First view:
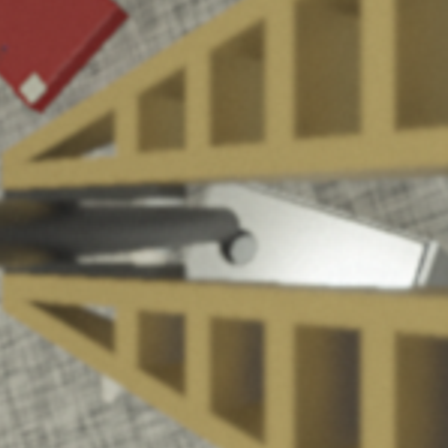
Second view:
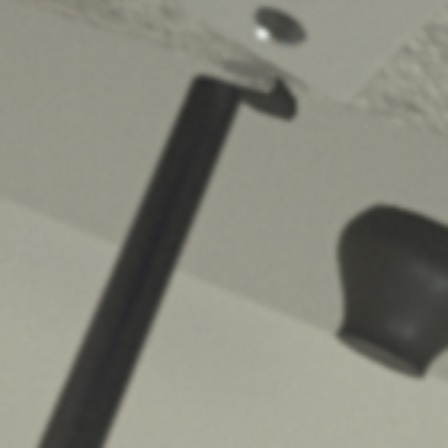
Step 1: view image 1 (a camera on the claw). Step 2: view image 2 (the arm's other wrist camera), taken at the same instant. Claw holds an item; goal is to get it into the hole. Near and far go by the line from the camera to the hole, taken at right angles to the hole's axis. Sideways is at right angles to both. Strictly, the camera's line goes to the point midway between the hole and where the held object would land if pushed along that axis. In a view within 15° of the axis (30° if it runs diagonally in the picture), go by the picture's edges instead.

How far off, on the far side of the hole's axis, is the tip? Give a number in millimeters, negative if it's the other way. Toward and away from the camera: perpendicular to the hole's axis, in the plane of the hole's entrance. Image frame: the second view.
2.4

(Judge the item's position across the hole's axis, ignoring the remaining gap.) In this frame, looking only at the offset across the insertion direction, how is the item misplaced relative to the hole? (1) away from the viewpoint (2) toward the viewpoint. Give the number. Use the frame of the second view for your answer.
1

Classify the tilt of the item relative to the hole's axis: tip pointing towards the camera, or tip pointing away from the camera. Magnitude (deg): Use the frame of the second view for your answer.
4 degrees towards

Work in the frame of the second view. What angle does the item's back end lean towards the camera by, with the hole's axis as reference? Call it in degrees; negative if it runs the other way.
-4

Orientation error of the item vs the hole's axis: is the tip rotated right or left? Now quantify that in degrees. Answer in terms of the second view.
6 degrees left

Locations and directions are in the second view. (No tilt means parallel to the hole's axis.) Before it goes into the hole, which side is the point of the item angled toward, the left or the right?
It's angled toward the left.
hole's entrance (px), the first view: (237, 246)
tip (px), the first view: (222, 224)
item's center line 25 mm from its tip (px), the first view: (190, 225)
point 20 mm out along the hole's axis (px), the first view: (224, 239)
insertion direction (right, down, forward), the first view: [0.28, 0.07, 0.96]
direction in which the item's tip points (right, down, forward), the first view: [0.36, -0.02, 0.93]
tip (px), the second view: (217, 89)
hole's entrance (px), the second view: (278, 28)
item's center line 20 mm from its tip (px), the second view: (156, 239)
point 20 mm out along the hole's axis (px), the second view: (207, 159)
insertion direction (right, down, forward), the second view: [0.35, -0.80, 0.49]
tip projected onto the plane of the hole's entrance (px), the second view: (252, 25)
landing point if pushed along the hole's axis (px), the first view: (228, 228)
